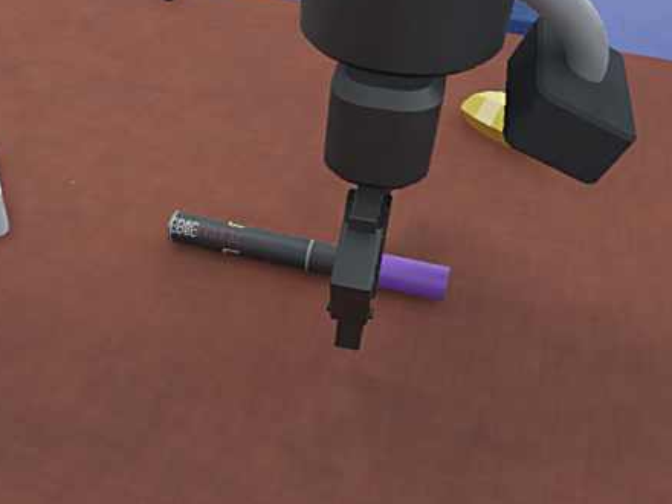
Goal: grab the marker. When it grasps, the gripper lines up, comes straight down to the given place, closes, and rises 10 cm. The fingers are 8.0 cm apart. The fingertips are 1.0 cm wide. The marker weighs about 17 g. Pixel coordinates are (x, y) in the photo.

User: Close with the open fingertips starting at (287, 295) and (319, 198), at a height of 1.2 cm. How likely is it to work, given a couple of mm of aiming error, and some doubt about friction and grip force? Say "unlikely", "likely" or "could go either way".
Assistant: could go either way
